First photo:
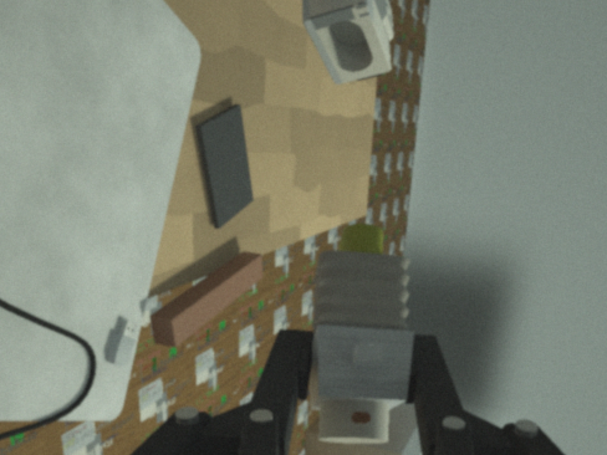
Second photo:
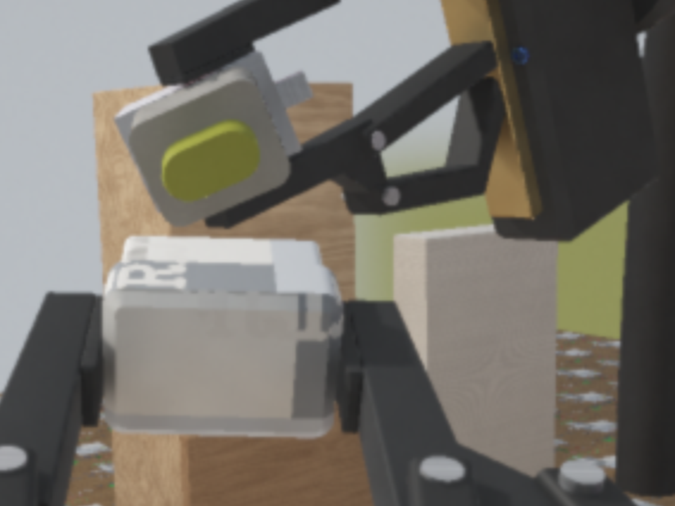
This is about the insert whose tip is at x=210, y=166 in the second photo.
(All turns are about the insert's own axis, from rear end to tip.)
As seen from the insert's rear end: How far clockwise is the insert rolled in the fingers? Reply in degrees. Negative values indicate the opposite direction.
6
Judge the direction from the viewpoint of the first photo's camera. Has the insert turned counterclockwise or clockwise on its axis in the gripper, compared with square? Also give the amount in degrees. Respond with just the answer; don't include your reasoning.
clockwise, 6°
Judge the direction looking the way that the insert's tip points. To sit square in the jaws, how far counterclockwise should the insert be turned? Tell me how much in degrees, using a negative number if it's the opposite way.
6
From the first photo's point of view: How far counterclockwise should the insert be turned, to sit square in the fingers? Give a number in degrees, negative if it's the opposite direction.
6
